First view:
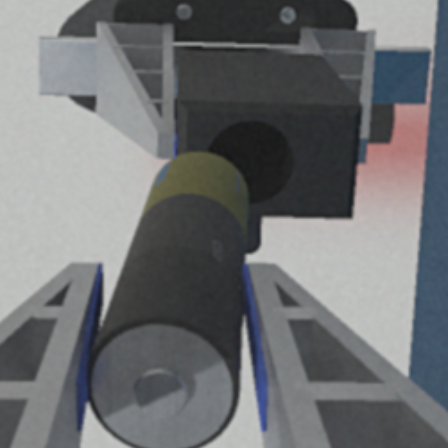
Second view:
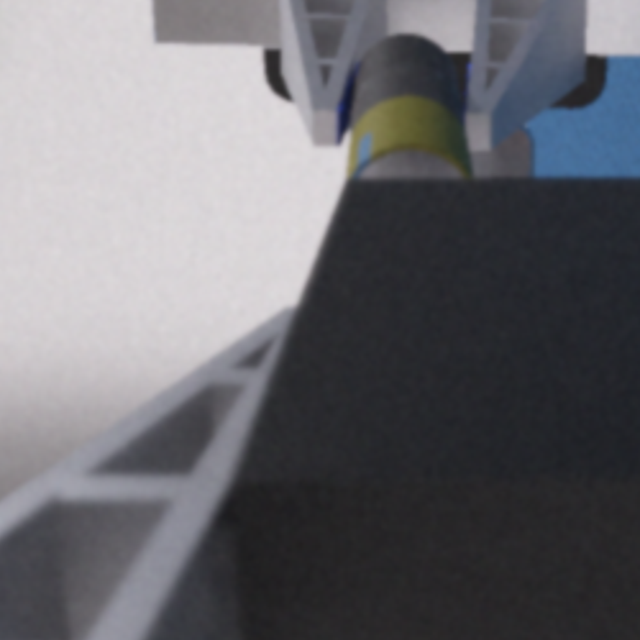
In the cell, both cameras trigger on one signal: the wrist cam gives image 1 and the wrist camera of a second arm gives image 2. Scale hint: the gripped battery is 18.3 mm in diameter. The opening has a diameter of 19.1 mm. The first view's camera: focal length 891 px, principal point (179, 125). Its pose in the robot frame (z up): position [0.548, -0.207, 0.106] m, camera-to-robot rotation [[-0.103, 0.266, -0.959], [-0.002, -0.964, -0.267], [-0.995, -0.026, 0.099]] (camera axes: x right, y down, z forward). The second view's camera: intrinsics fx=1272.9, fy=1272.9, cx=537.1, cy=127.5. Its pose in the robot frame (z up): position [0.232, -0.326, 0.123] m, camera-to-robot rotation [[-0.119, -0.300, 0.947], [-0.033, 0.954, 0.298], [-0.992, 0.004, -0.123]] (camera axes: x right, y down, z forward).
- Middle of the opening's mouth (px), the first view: (249, 162)
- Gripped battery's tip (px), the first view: (199, 198)
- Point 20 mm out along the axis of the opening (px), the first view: (257, 194)
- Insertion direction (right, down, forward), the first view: [0.00, -0.27, 0.96]
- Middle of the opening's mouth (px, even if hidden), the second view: (494, 283)
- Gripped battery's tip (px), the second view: (410, 208)
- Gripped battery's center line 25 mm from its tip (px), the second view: (408, 150)
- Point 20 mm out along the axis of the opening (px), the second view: (497, 217)
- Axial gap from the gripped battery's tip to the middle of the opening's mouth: 28.4 mm
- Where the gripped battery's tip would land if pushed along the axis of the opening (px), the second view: (390, 299)
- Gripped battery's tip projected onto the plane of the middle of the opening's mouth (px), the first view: (196, 152)
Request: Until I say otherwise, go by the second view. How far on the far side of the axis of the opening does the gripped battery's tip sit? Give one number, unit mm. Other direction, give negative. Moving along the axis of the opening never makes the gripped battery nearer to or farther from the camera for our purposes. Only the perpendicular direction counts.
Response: 3.6
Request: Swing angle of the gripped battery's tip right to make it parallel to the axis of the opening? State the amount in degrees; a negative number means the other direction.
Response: -5
